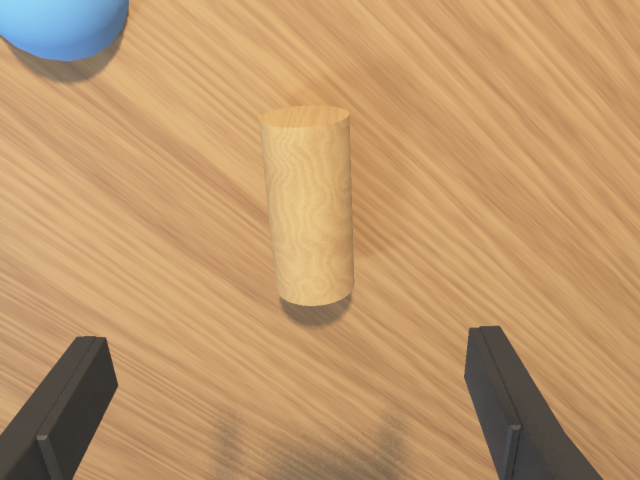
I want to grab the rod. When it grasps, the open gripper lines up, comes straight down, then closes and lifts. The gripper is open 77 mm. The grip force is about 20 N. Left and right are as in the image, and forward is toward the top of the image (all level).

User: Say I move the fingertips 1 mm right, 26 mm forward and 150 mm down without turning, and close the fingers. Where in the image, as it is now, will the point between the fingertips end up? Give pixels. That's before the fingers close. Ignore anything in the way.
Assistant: [307, 95]

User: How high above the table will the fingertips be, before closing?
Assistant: 10 mm

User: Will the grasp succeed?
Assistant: No.

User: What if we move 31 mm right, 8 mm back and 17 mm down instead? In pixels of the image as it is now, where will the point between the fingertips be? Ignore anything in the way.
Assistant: [415, 339]

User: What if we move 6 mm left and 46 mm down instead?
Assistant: [276, 256]

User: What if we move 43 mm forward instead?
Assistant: [282, 168]

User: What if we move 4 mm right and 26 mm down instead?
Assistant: [308, 293]
